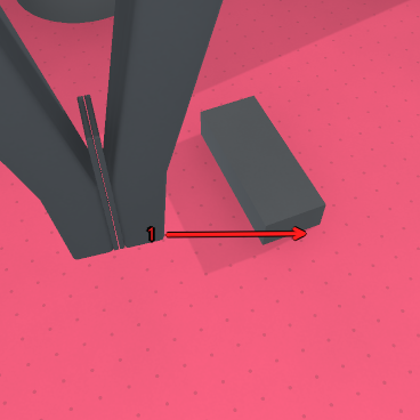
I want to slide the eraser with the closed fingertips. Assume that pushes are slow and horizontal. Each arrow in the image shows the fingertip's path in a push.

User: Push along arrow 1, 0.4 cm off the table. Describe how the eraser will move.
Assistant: It slides, and turns counterclockwise by about 35° (seen from above).

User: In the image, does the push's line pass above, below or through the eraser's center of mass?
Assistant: Below it

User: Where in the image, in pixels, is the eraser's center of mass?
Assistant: (258, 166)

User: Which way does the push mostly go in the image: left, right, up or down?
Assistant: right

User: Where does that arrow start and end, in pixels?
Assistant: From (167, 234) to (303, 233)
